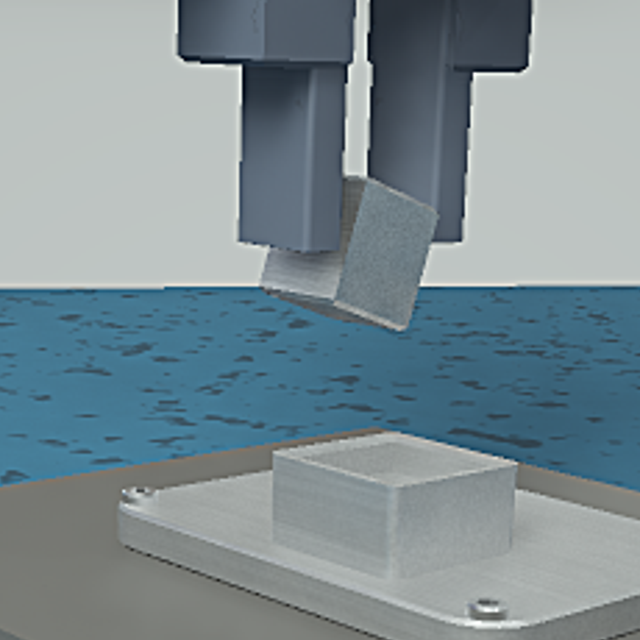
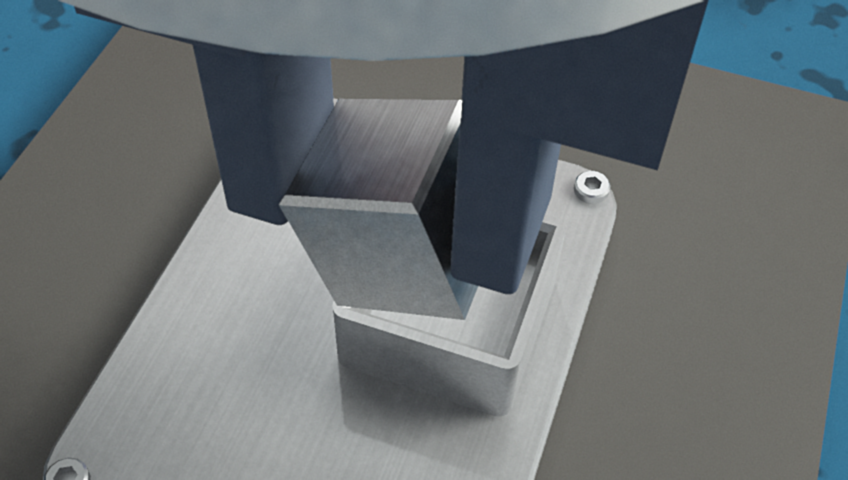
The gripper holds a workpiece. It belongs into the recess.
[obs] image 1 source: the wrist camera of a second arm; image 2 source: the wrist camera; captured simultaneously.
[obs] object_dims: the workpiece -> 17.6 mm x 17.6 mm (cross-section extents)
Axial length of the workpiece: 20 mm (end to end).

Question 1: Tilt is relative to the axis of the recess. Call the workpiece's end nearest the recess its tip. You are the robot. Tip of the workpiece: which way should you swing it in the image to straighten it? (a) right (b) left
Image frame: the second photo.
b
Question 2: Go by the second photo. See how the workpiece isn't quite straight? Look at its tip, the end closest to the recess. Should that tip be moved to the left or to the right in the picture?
Left
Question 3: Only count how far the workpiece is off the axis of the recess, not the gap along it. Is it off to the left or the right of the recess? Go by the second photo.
left
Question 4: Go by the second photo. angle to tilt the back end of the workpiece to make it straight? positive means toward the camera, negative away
+5°
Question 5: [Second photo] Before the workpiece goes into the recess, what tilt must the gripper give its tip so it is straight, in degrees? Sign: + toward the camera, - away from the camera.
-5°
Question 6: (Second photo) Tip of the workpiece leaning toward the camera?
Yes
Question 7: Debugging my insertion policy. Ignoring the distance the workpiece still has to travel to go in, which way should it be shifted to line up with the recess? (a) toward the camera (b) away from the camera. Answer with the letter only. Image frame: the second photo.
b
